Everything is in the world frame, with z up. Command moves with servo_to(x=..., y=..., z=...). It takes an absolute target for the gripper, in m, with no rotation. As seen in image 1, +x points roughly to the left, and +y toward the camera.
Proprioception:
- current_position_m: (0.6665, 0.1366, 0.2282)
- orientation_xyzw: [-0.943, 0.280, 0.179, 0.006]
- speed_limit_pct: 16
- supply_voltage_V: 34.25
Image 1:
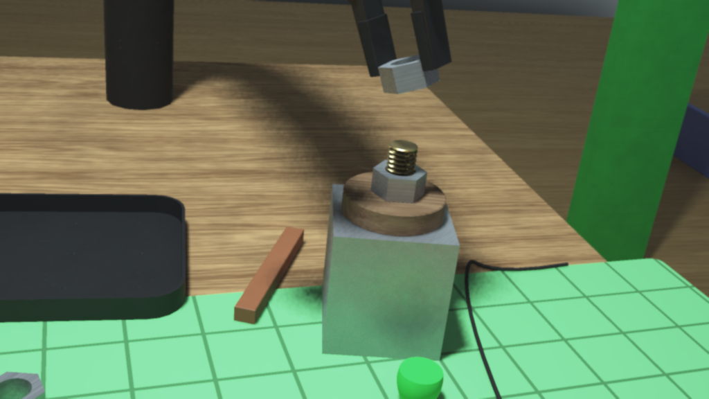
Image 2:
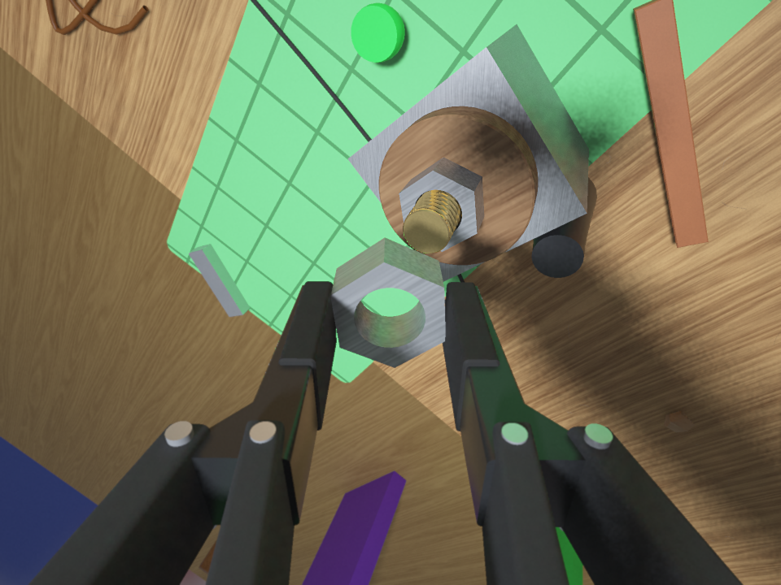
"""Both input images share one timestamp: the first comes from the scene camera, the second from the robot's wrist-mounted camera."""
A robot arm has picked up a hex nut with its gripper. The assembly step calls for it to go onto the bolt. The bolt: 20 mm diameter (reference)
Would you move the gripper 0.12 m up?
servo_to(x=0.6665, y=0.1366, z=0.3482)
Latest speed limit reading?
16%
